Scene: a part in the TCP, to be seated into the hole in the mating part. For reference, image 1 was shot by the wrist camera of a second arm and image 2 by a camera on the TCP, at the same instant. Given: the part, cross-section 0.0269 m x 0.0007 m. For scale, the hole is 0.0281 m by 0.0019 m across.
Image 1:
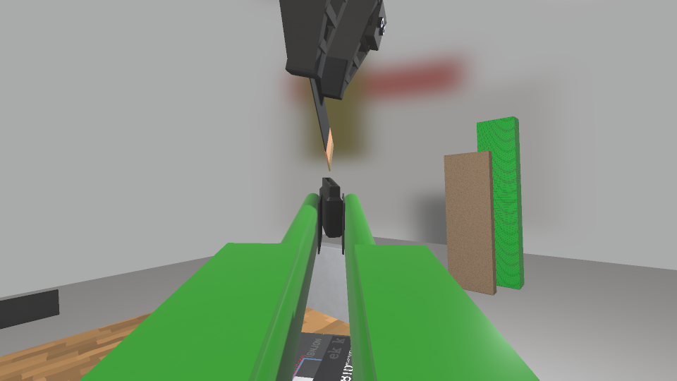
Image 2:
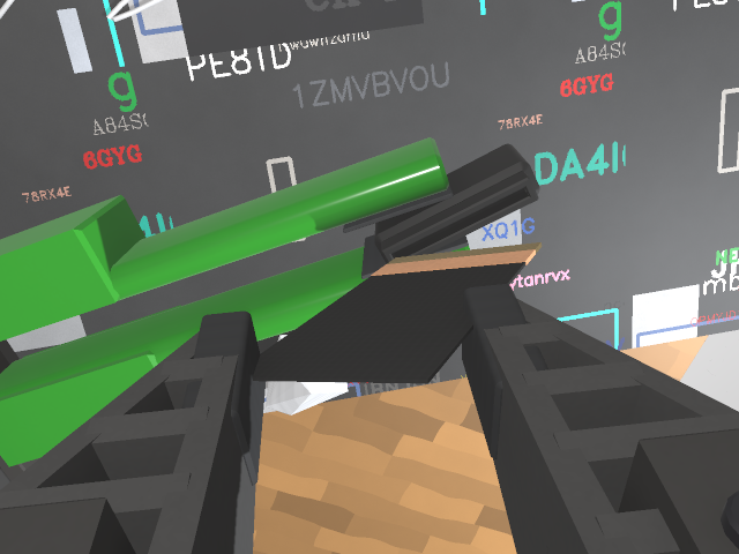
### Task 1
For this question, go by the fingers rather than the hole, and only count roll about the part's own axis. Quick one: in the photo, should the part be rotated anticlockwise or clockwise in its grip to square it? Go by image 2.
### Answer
It should be rotated clockwise in its grip.
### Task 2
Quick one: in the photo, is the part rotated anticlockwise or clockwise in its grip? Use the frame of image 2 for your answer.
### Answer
It's rotated anticlockwise in its grip.
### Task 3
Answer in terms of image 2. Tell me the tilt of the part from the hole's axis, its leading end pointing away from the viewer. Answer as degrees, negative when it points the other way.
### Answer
11
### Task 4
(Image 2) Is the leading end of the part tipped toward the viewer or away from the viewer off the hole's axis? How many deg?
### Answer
away, 11°
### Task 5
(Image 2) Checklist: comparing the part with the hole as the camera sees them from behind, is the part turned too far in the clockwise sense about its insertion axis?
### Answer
Yes
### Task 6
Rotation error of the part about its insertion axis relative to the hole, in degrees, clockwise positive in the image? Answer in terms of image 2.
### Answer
+13
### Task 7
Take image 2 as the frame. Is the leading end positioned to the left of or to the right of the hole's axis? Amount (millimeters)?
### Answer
left, 0.4 mm
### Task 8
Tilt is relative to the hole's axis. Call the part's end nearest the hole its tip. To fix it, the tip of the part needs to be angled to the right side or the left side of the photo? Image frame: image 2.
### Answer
It needs to be angled to the left side.
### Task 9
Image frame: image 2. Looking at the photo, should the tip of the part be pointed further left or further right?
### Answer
It should be pointed further left.
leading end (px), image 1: (331, 157)
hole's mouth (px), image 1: (330, 181)
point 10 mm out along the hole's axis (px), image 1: (330, 161)
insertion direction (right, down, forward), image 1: [-0.01, 0.98, 0.17]
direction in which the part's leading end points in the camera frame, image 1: [0.17, 0.82, 0.55]
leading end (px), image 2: (464, 252)
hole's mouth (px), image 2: (458, 226)
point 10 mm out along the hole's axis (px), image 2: (464, 245)
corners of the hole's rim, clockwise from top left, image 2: (391, 254), (525, 187), (529, 196), (395, 262)
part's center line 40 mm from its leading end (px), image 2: (351, 350)
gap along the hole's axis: 12.0 mm
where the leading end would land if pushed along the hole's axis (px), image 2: (457, 229)
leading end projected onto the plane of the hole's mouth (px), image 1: (331, 181)
